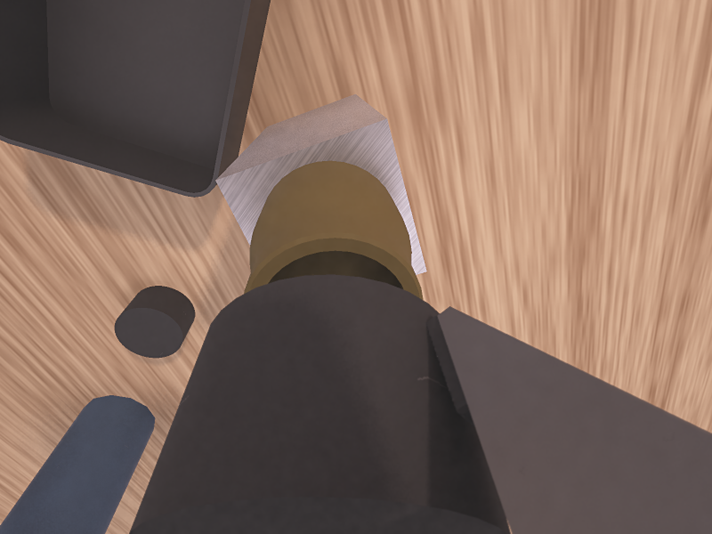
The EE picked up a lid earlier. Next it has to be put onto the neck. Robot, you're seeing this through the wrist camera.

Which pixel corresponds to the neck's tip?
[334, 317]
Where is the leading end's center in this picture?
[332, 365]
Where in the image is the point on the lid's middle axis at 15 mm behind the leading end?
[328, 442]
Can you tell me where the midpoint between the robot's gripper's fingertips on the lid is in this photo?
[330, 423]
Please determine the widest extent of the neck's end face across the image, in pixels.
175
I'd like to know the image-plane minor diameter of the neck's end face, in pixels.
141
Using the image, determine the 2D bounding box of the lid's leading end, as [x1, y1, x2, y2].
[205, 273, 457, 423]
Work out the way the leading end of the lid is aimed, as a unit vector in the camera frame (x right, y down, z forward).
[0.00, -0.64, 0.77]
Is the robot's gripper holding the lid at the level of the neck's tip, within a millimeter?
no
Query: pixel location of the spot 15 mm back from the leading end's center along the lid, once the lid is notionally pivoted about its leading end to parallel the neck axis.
[334, 432]
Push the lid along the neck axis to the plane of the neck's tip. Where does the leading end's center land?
[330, 314]
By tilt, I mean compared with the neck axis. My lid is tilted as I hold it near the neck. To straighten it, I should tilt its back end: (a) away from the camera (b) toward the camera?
b
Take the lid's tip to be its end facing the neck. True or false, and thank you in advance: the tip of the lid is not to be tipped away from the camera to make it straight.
False
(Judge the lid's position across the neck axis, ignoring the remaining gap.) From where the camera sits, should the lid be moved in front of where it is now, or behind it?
behind
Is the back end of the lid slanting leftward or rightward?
It slants leftward.
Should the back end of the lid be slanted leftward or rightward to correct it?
It should be slanted rightward.
